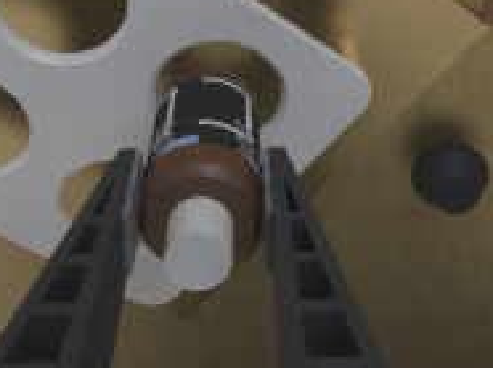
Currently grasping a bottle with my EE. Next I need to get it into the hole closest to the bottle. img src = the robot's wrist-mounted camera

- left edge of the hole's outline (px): (154, 96)
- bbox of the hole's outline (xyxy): [154, 45, 282, 149]
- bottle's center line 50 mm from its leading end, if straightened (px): (199, 255)
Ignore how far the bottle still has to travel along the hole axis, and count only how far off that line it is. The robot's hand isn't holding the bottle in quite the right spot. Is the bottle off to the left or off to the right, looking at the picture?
It's off to the left.
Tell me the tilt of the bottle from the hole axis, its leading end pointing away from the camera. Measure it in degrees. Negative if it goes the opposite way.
10
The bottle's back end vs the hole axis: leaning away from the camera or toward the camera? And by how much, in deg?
toward, 10°
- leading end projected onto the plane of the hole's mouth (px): (208, 102)
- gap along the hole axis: 3.6 mm
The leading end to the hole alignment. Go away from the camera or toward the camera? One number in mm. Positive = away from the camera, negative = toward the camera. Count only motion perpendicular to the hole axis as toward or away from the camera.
-1.2
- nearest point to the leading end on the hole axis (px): (217, 107)
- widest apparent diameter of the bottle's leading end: 85 px
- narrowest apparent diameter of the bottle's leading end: 76 px
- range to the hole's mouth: 21.9 cm
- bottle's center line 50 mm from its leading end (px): (200, 223)
